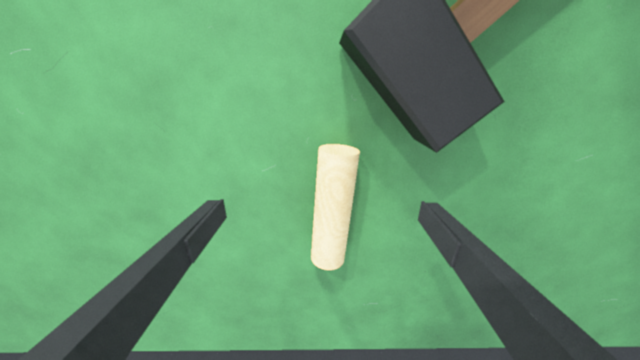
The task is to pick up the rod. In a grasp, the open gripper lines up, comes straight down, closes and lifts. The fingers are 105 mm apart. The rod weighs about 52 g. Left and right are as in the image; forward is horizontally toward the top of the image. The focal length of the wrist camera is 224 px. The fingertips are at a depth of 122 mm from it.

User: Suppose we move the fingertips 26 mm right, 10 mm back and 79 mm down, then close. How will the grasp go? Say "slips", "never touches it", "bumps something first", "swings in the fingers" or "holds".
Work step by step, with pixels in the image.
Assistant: Open fingertips: (292, 173) and (411, 174)
Their height above the table: 3 mm
Way in: clear.
The fingers overlap it by 29 mm from their tips.
Width at the pads: 33 mm
Once gripped, the pads press on it about 10° from head-on.
Weight: about 52 g
Center of mass: (332, 209), 29 mm horizontally from the middle of where it's gripped
The pads can hold that.
Answer: holds

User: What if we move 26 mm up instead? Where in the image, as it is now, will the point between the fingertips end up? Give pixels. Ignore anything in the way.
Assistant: (321, 240)

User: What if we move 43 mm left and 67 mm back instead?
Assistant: (256, 296)
